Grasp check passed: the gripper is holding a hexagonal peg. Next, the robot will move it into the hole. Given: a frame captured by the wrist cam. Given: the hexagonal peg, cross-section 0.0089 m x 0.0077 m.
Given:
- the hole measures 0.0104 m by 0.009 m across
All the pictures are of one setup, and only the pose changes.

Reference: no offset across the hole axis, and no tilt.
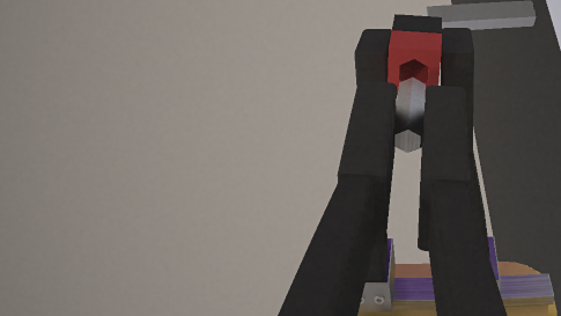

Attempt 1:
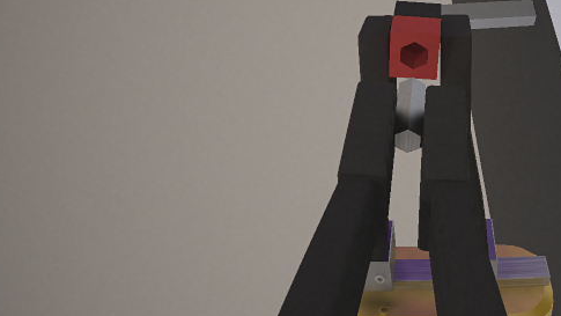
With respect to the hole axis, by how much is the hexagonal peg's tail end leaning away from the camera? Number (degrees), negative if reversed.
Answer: 0
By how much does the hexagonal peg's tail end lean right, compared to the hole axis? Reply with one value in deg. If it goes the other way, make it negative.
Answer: 0
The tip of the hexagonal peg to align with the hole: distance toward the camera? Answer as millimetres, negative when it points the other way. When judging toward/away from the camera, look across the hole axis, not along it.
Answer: +0.1
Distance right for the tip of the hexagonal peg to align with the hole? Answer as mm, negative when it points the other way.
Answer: -0.4
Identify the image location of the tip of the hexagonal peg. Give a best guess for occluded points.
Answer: x=412, y=88
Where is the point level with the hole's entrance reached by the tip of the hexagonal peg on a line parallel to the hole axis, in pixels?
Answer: x=415, y=56
